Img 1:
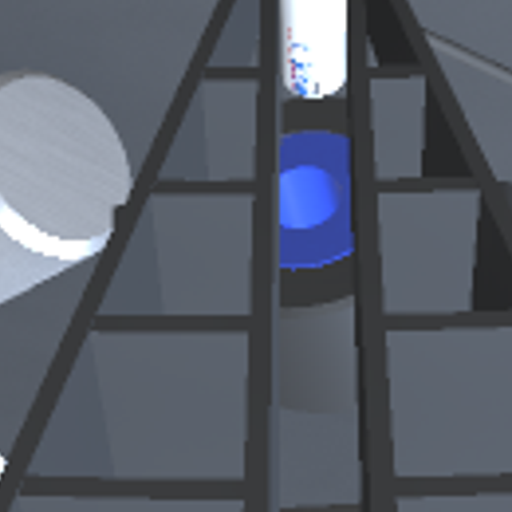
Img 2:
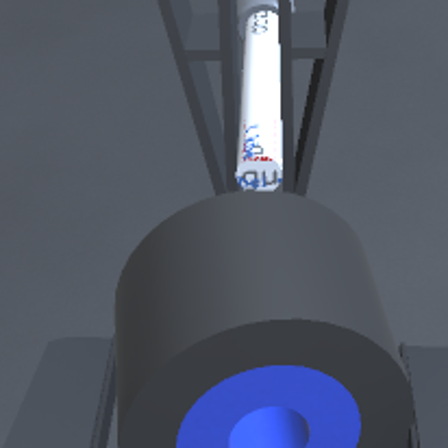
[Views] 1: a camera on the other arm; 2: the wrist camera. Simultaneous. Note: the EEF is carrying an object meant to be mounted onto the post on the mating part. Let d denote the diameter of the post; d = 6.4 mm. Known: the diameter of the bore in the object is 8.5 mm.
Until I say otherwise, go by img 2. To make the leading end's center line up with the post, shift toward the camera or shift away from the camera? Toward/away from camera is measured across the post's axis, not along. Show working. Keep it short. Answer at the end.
Img 2: leading end at (244, 293), post at (259, 174)
Img 1: leading end at (303, 197), post at (313, 73)
Let g be the gap along the axis, d the offset away from img 2's camera, and s the offset to the right in img 2
s ≈ -1.3 mm
In img 2 it looks 13.9 mm out along the axis: 0.59 g + 0.81 d + 0.01 s = 13.9
In img 1 it looks 13.9 mm out along the axis: 0.67 g - 0.74 d - 0.05 s = 13.9
Solving: g = 22.0 mm, d = 1.2 mm
Answer: Toward
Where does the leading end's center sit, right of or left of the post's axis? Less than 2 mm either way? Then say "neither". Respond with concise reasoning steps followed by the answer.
Leading end at (244, 293), post at (259, 174)
Gap along the axis ≈ 21.9 mm
Pushed straight on, it lands at (249, 181)
Its miss has a component of 9.2 px left
Scale that way ≈ 7.24 px/mm
Offset = 9.2 / 7.24 = 1.3 mm
Answer: neither
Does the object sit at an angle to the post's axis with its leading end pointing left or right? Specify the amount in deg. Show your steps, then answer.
Leading end at (244, 293)
20 mm back along its center line: (267, 425)
If it were straight, that would be at (237, 427)
The difference has a component of 29.5 px right
At about 9.51 px/mm, that's 29.5 / 9.51 = 3.1 mm
Its back end leans asin(3.1 / 20) = 9° that way, so its leading end points left
Answer: 9° left
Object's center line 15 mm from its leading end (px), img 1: (324, 272)
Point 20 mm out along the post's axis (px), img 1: (315, 194)
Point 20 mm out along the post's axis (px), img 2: (255, 274)
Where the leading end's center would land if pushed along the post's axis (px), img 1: (300, 65)
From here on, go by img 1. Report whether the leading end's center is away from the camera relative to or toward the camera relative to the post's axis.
Away
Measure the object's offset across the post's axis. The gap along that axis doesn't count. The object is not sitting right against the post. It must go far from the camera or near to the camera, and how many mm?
Near to the camera, by 1.1 mm.
